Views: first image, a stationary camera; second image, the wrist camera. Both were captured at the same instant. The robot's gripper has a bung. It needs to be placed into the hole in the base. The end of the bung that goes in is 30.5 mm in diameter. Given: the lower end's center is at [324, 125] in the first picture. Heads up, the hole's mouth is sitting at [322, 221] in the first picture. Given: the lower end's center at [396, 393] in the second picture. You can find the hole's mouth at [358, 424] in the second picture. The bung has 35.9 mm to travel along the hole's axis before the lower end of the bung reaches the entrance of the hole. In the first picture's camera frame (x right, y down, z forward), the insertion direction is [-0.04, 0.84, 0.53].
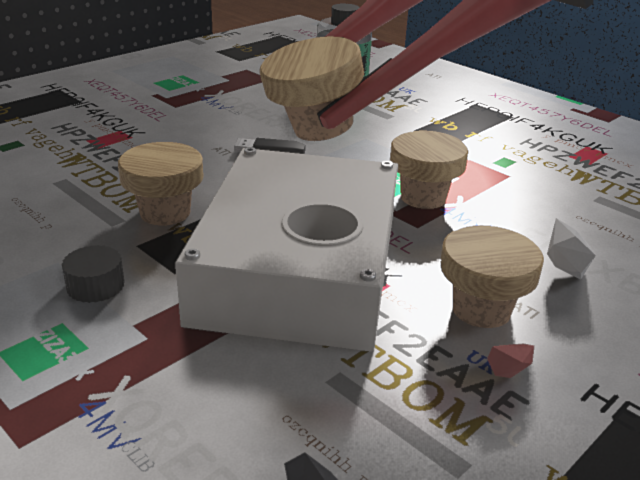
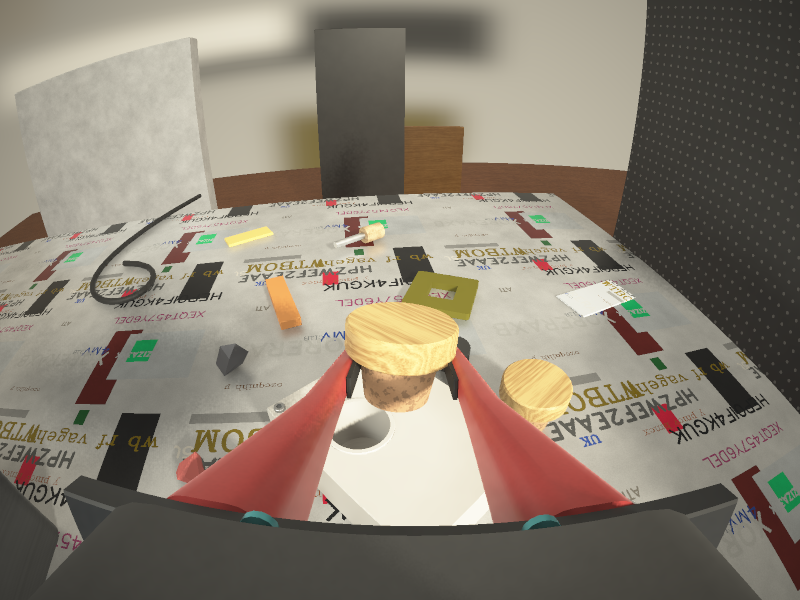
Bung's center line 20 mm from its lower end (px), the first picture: [314, 84]
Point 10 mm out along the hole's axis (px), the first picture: [323, 202]
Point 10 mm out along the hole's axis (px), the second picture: [357, 411]
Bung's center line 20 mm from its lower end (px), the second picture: [400, 350]
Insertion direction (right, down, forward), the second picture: [0.00, 0.84, 0.54]
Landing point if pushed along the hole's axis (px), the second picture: [396, 445]
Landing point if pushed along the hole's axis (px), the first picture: [321, 196]

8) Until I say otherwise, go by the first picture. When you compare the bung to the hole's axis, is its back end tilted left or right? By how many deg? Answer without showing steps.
13.3° left

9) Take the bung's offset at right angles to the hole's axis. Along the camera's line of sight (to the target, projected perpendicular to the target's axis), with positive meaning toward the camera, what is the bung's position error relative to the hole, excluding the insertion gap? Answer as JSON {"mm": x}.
{"mm": -22.6}

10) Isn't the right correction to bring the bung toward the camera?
Yes

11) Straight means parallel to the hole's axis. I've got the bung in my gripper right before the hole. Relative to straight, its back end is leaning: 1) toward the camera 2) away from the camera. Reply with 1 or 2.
1

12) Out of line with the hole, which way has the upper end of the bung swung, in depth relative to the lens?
Toward the lens

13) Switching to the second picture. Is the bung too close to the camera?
Yes.

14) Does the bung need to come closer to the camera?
No.
